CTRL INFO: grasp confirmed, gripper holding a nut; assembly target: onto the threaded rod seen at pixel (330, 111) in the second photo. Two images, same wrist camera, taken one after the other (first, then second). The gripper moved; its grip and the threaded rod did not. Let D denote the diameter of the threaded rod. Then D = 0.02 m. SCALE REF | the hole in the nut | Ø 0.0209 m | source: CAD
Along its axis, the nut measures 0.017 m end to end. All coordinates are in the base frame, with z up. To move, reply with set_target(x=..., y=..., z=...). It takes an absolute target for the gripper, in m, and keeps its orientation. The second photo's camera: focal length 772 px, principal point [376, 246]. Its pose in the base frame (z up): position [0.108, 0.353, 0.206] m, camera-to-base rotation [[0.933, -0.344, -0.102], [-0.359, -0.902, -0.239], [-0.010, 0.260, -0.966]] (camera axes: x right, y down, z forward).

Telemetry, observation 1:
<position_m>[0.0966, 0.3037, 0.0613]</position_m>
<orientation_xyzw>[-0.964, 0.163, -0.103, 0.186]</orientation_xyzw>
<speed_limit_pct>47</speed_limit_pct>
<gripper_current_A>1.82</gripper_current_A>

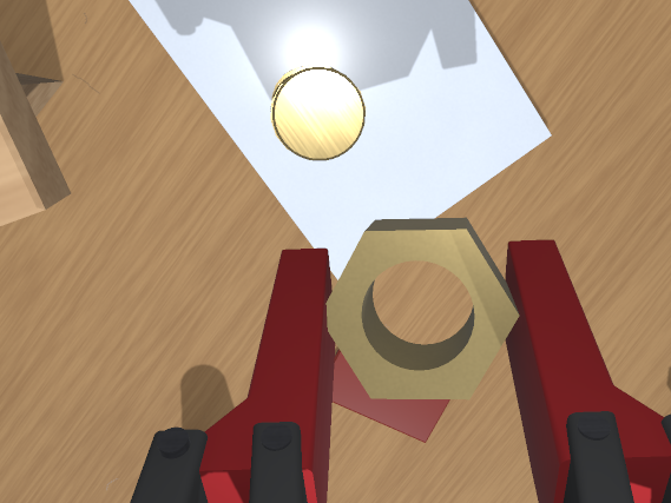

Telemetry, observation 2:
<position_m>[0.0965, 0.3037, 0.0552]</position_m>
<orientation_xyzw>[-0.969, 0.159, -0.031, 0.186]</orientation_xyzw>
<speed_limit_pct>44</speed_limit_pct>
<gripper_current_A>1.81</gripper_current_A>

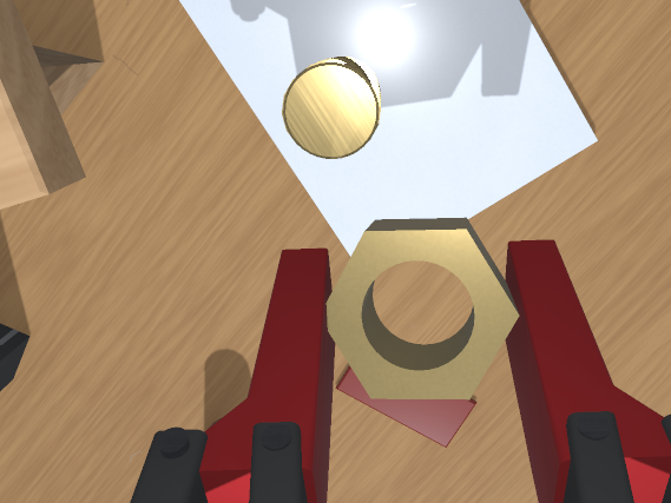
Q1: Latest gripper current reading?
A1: 1.81 A

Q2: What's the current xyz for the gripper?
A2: [0.0965, 0.3037, 0.0552]

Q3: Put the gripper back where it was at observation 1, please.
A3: set_target(x=0.0966, y=0.3037, z=0.0613)
